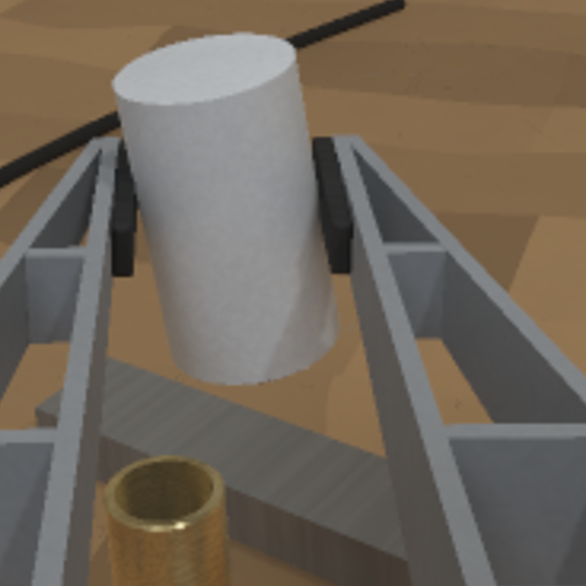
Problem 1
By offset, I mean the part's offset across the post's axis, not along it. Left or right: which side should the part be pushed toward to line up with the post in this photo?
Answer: left

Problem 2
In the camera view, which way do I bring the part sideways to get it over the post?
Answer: To the left

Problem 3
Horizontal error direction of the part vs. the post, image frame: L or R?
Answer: R

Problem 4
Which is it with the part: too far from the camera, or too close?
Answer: Too far from the camera, 16.9 mm.

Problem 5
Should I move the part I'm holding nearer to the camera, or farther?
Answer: I should move it nearer.

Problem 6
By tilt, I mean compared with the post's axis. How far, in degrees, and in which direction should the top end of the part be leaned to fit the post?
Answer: 5.9° to the right

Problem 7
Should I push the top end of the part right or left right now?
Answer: Right

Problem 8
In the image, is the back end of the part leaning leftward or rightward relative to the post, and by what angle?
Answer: Leftward, 5.9°
